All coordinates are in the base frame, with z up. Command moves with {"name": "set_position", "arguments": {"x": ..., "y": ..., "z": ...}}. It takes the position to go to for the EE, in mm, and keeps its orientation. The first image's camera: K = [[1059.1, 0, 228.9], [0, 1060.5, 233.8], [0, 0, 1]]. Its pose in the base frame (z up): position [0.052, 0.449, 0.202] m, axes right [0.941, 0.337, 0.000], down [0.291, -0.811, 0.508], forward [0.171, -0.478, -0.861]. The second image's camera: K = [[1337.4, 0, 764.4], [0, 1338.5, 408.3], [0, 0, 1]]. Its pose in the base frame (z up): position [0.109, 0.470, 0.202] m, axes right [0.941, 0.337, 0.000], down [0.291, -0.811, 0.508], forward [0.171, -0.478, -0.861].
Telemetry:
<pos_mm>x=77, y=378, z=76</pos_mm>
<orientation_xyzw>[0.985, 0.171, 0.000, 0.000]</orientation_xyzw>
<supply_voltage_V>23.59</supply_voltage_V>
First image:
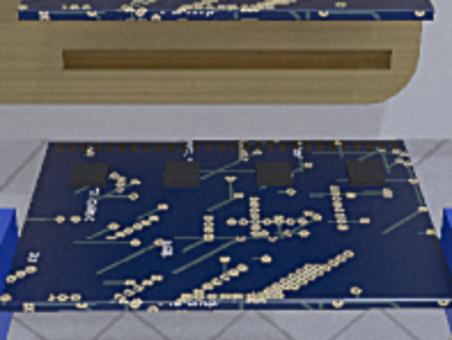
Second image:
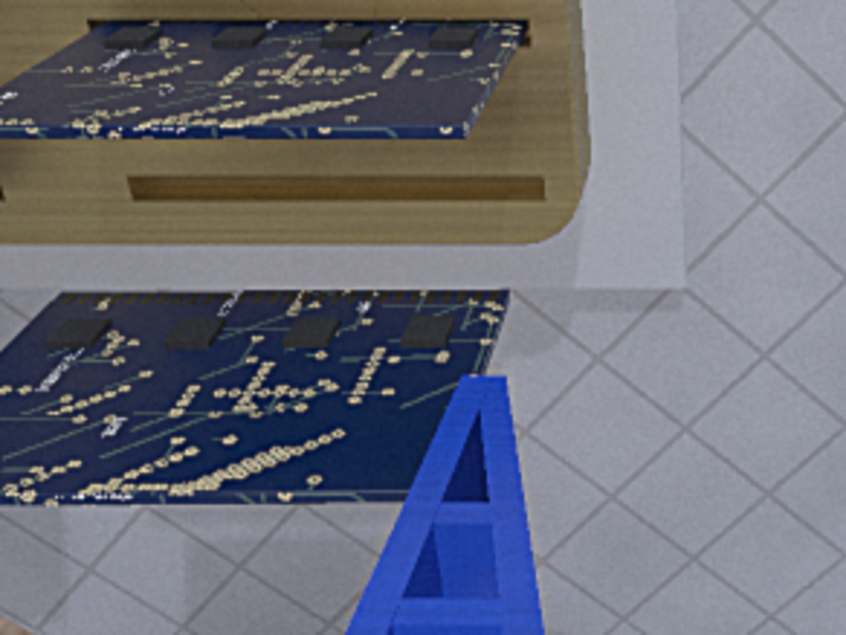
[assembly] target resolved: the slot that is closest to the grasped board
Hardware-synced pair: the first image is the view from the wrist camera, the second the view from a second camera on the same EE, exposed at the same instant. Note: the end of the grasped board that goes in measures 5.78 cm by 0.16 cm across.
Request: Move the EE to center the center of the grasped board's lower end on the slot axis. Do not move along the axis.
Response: {"name": "set_position", "arguments": {"x": 76, "y": 382, "z": 76}}
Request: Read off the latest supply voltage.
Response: 23.59 V
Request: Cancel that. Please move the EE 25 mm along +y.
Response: {"name": "set_position", "arguments": {"x": 77, "y": 403, "z": 76}}
